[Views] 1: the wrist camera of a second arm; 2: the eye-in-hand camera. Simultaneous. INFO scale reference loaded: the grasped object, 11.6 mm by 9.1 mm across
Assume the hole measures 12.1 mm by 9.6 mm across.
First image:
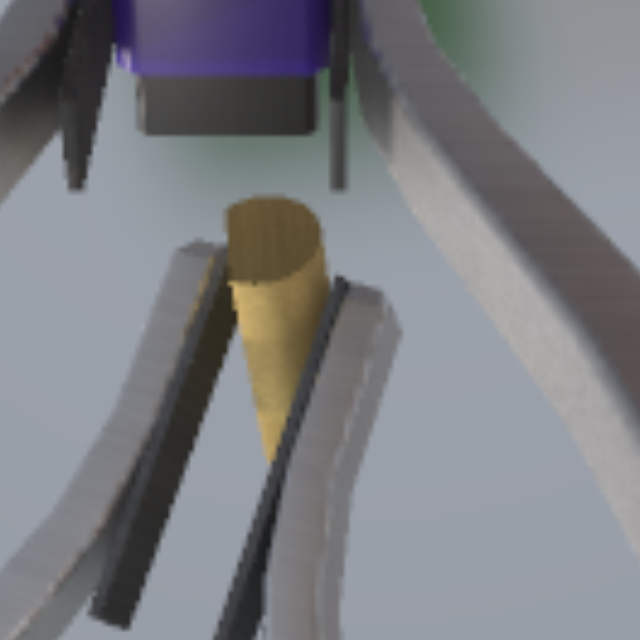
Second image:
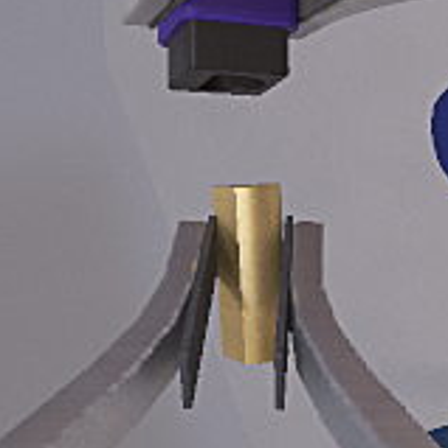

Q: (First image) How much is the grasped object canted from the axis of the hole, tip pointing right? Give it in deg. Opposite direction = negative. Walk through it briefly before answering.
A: Tip at x=261, y=239
20 mm back along its center line: x=286, y=375
If it were straight, that would be at x=267, y=396
The difference has a component of 20.3 px right
At about 9.83 px/mm, that's 20.3 / 9.83 = 2.1 mm
Its rear end leans asin(2.1 / 20) = 6° that way, so its tip points left
Answer: -6
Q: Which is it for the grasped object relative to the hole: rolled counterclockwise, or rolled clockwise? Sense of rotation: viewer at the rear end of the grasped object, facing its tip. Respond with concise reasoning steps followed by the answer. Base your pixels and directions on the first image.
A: Across its tip, its midline runs from x=214, y=246 to x=308, y=231
Matched to the hole, that would run from x=214, y=242 to x=308, y=235
So it's rolled about 7° clockwise
Answer: Clockwise
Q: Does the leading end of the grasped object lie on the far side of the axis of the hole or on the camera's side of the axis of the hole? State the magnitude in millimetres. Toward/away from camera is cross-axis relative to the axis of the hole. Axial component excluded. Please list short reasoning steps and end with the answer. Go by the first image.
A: The first image: tip at x=261, y=239, hole at x=234, y=88
The second image: tip at x=243, y=185, hole at x=227, y=83
Let g be the gap along the axis, d the offset away from the first image's camera, and s the offset to the right in the first image
s ≈ 2.0 mm
In the first image it looks 14.5 mm out along the axis: 0.84 g - 0.55 d = 14.5
In the second image it looks 15.8 mm out along the axis: 0.97 g + 0.21 d + 0.08 s = 15.8
Solving: g = 16.4 mm, d = -1.3 mm
Answer: 1.3 mm to the camera's side
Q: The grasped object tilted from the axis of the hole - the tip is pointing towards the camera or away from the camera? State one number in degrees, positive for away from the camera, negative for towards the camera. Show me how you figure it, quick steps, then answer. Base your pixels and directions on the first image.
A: Tip at x=261, y=239
20 mm back along its center line: x=286, y=375
If it were straight, that would be at x=267, y=396
The difference has a component of 18.0 px away from the camera
At about 6.9 px/mm, that's 18.0 / 6.9 = 2.6 mm
Its rear end leans asin(2.6 / 20) = 7° that way, so its tip points towards the camera
Answer: -7
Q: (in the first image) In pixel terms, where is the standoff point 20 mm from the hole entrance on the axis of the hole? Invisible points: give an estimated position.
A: x=241, y=260
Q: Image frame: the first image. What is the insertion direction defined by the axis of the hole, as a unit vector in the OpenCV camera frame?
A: [0.00, -0.89, -0.46]
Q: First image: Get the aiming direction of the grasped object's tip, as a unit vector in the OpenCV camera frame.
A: [-0.09, -0.81, -0.58]
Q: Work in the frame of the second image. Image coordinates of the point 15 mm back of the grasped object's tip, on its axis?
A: x=248, y=280
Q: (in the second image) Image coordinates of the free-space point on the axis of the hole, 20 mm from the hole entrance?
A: x=227, y=209
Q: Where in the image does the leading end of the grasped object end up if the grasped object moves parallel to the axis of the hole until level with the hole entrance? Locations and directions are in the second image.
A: x=242, y=82
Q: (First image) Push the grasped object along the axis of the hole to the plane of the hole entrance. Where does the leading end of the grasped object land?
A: x=256, y=96
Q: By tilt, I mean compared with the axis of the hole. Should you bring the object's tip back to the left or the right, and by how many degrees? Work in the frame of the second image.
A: The right, 3°
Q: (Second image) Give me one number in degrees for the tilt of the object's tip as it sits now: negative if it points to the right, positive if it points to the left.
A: +3°
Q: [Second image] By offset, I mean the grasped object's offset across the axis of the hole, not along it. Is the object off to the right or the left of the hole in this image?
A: The right
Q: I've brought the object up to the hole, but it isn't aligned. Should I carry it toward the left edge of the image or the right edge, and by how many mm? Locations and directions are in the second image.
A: The left edge, 2.4 mm
